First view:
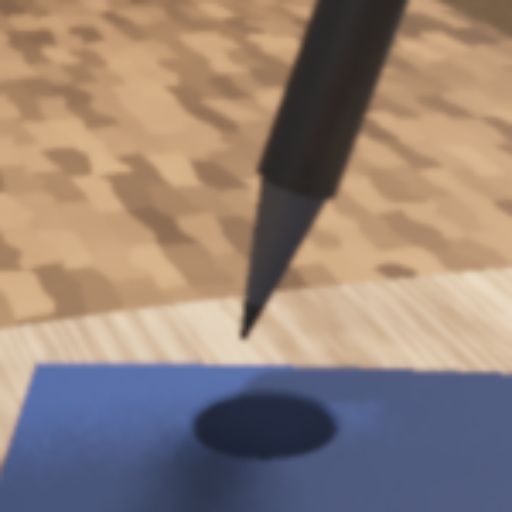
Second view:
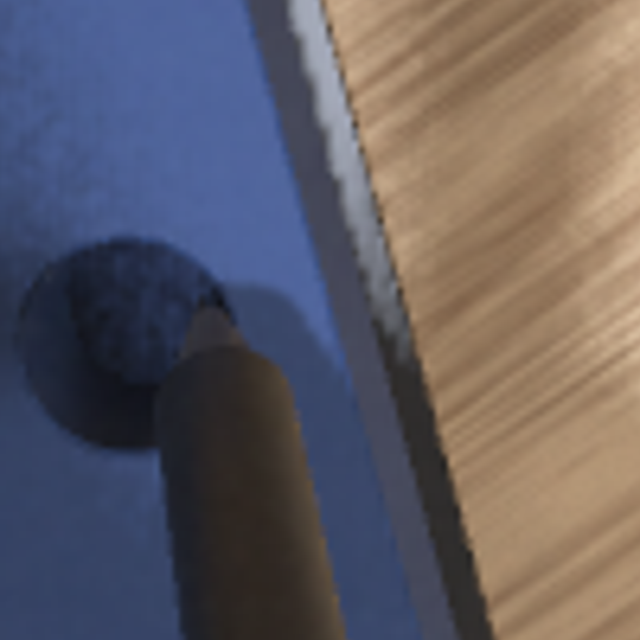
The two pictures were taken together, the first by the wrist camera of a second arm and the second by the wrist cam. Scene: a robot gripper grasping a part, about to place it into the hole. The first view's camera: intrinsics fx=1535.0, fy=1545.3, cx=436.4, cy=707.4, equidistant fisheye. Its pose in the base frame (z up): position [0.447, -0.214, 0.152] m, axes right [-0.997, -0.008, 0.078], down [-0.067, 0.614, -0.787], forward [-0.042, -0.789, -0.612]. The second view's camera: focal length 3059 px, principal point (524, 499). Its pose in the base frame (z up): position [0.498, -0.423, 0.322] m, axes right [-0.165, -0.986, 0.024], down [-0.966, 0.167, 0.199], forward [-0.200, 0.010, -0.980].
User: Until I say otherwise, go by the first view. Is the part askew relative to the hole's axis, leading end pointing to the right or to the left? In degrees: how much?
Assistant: Left, 16°
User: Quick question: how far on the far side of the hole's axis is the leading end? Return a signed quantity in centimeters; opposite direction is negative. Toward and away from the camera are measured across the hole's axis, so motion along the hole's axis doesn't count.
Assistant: 0.85
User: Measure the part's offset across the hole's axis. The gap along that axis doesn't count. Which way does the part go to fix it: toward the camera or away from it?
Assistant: Toward the camera, 8.5 mm.
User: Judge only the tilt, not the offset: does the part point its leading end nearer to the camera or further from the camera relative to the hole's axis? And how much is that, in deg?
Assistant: Nearer, 4°
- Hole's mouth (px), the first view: (264, 422)
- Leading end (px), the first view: (242, 339)
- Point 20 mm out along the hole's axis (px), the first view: (268, 278)
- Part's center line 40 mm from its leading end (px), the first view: (343, 51)
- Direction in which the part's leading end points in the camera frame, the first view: [-0.35, 0.79, 0.50]
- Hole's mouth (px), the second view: (128, 347)
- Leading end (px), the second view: (205, 300)
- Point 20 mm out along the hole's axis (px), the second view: (102, 385)
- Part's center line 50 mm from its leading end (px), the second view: (253, 577)
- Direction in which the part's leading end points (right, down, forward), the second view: [-0.16, -0.44, 0.88]
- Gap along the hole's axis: 0.78 cm
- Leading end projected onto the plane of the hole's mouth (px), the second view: (212, 287)
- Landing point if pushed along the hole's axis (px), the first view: (241, 392)
